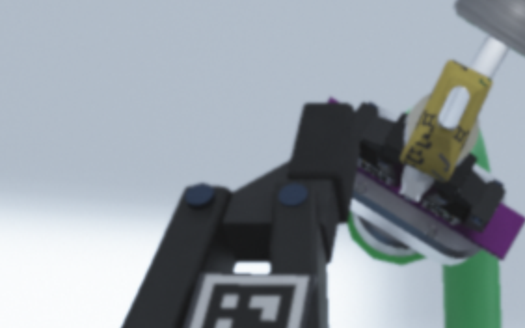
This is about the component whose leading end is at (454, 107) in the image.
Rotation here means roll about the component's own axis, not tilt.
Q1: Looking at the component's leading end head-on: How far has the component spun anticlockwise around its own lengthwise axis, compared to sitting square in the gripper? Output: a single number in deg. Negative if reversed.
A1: 7

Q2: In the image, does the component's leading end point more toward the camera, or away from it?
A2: Toward

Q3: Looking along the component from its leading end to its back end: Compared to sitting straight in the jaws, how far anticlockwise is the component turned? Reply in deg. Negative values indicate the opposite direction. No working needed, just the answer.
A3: 7
